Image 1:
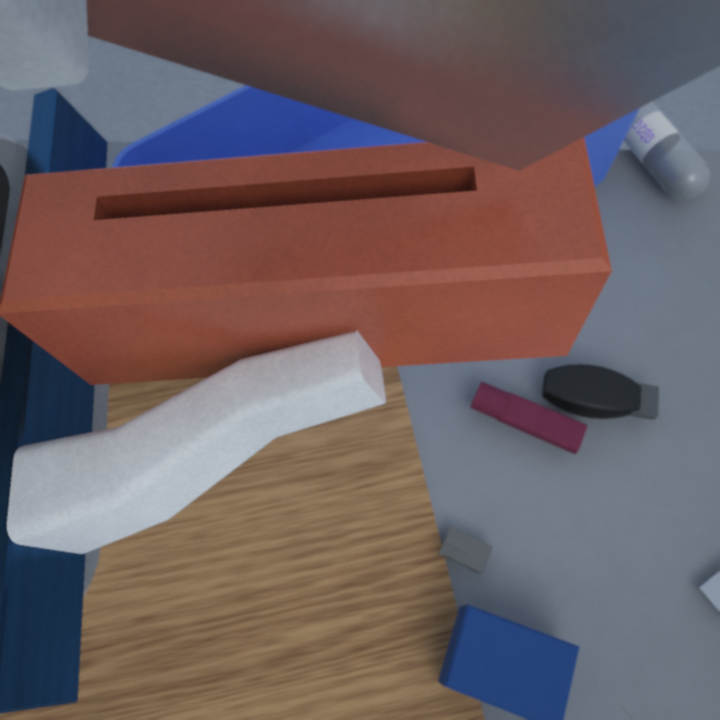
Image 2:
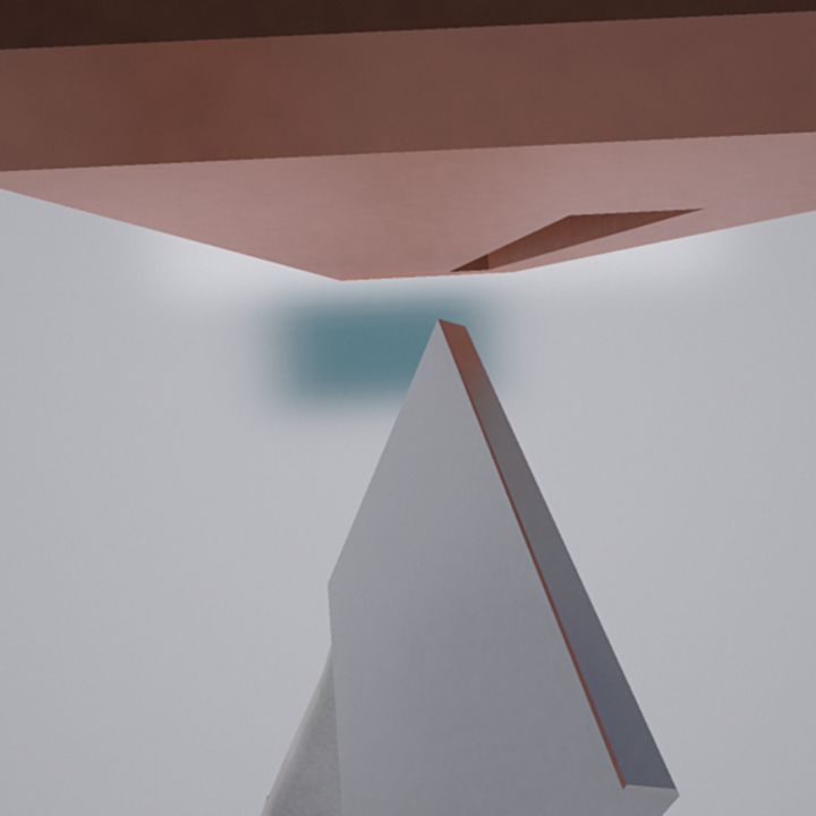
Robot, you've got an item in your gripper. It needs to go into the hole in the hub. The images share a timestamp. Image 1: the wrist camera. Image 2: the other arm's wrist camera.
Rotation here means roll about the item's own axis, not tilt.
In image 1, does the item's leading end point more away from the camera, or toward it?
away
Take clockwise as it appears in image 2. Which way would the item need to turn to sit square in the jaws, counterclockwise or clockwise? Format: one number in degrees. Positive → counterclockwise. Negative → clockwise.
-15
